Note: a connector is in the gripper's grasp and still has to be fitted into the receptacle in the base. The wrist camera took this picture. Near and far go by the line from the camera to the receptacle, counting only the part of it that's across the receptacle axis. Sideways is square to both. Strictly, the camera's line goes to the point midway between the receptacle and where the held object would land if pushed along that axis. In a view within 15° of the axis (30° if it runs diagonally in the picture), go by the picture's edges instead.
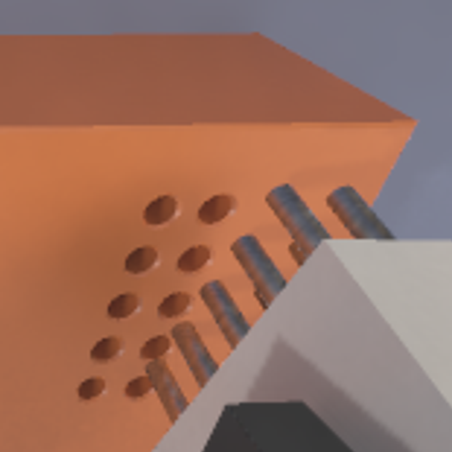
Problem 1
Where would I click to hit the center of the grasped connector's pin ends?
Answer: (238, 289)
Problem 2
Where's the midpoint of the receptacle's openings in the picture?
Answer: (150, 307)
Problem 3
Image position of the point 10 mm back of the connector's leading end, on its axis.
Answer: (293, 374)
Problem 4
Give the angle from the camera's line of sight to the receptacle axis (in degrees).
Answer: 44°
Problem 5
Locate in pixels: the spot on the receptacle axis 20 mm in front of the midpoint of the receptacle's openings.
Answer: (266, 444)
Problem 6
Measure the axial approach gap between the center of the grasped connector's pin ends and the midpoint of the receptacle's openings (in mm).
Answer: 5.9 mm
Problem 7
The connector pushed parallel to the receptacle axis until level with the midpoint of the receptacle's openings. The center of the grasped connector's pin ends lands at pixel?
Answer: (204, 255)
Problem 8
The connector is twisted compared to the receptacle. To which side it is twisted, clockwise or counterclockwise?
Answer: Clockwise
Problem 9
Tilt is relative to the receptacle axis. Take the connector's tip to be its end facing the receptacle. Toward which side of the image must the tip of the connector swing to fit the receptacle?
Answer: Left
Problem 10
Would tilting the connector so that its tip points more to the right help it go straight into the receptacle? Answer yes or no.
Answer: no
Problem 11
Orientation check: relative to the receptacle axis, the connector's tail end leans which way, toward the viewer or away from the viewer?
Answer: Away
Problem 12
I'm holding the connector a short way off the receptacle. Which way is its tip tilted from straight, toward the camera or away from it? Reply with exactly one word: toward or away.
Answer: toward
